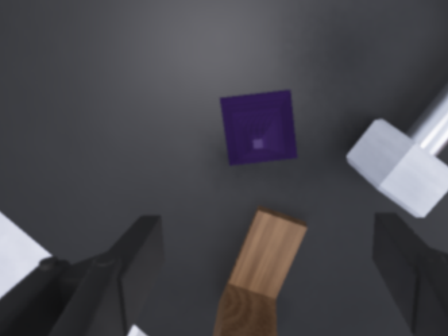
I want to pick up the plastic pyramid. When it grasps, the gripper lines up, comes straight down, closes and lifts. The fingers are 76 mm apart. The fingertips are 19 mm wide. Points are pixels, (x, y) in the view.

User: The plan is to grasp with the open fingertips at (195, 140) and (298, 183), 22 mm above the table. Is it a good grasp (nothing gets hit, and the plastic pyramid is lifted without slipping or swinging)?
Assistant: No.
